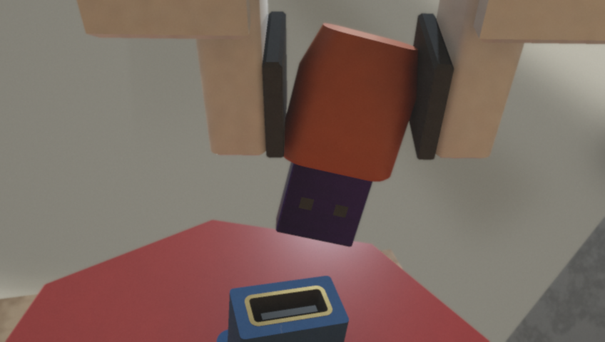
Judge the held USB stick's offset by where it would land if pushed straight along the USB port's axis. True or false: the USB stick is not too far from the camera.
False
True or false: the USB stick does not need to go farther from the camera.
True
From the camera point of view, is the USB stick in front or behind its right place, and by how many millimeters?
Behind, 1.3 mm
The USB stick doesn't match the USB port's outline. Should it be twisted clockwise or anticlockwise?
anticlockwise
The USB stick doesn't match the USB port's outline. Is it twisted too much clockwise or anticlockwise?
clockwise
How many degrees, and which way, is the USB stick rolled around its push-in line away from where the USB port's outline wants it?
16.4° clockwise.
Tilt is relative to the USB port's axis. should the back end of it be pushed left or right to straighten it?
left
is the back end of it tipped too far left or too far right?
right
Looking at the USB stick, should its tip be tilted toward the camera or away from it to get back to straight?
away
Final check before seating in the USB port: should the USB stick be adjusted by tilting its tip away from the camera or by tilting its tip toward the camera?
It should be adjusted by tilting its tip 13.3° away from the camera.
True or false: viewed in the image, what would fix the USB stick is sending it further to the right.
False
